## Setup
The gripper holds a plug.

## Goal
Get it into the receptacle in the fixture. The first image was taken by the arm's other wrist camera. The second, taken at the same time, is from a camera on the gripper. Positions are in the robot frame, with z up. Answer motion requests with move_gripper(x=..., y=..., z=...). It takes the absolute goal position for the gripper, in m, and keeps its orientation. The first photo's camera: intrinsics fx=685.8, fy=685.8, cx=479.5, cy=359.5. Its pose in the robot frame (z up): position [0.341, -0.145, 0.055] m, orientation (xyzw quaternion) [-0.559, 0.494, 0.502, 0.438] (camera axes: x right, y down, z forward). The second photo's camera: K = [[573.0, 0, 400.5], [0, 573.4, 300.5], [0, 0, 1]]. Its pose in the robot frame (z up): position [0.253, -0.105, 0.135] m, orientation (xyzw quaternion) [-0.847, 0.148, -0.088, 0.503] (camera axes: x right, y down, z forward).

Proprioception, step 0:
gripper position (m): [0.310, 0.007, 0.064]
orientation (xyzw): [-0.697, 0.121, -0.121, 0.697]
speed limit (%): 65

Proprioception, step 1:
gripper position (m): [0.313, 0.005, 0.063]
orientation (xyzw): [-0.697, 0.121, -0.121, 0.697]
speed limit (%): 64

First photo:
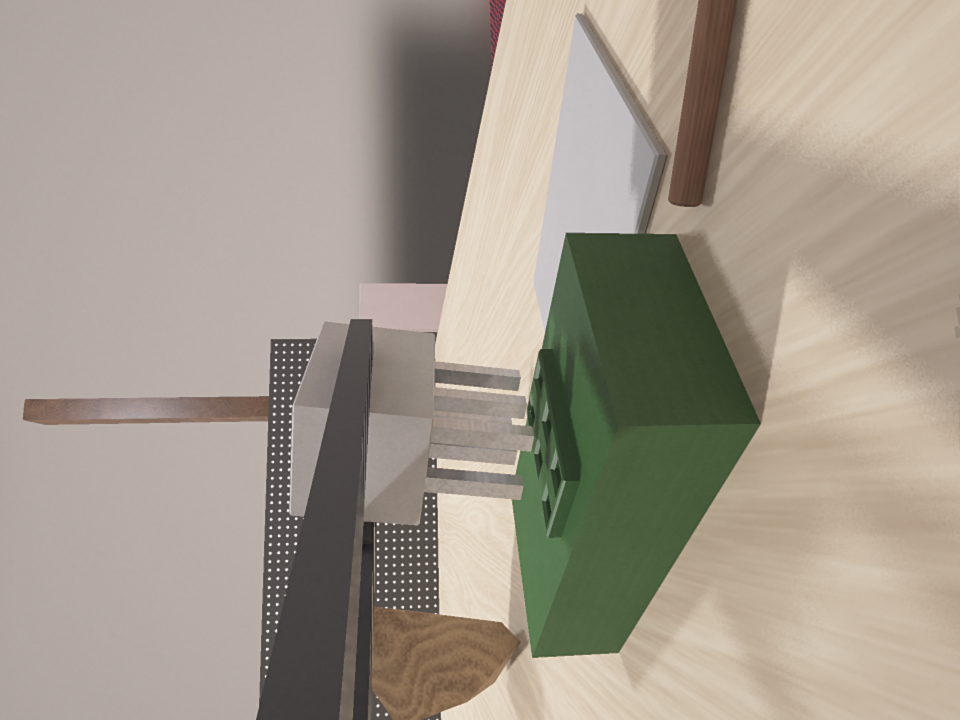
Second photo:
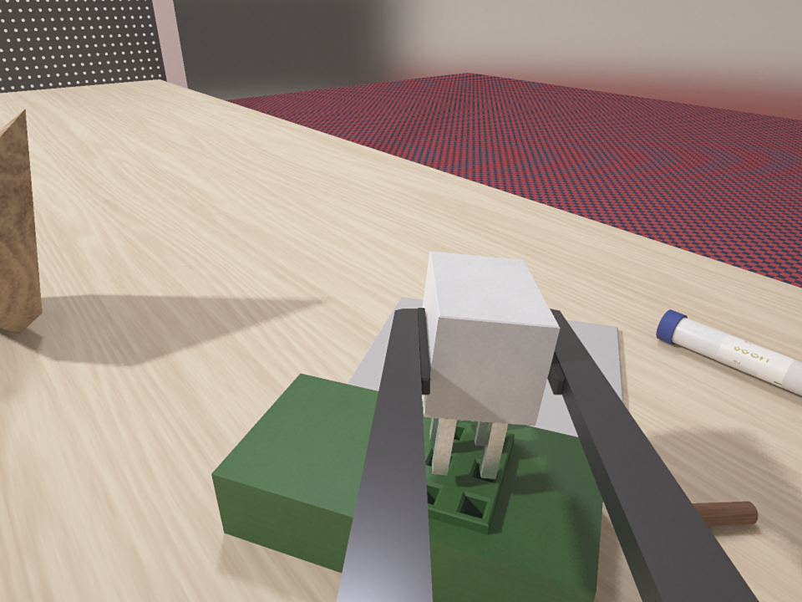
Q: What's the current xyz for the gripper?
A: [0.313, 0.005, 0.063]

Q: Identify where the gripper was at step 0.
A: [0.310, 0.007, 0.064]

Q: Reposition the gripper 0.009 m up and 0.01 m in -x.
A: move_gripper(x=0.303, y=0.005, z=0.072)

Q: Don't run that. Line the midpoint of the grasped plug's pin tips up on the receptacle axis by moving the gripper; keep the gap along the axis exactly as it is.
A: move_gripper(x=0.312, y=0.000, z=0.063)
